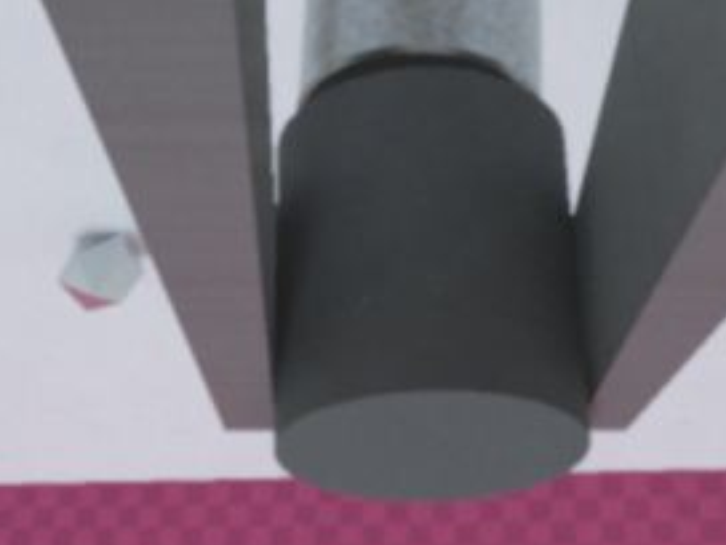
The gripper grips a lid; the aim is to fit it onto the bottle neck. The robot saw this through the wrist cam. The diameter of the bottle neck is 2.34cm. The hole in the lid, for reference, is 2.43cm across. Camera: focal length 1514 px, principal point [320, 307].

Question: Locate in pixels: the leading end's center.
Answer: [420, 148]
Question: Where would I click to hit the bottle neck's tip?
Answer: [419, 121]
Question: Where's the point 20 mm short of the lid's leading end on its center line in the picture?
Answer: [427, 342]
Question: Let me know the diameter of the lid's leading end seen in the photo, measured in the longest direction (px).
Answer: 288
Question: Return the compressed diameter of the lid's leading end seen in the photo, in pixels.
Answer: 151
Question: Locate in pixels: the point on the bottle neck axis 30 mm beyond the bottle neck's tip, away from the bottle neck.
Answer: [410, 415]
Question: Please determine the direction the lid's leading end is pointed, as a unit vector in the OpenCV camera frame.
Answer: [0.00, -0.90, 0.44]
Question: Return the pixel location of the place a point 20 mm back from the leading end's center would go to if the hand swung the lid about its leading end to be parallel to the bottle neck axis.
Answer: [414, 341]
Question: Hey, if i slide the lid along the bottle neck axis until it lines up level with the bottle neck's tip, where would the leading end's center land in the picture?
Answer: [421, 122]
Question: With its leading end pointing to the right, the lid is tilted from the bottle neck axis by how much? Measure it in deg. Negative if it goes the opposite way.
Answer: -3
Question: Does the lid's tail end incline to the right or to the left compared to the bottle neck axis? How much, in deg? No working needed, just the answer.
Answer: 3 degrees right
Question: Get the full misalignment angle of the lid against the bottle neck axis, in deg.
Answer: 3
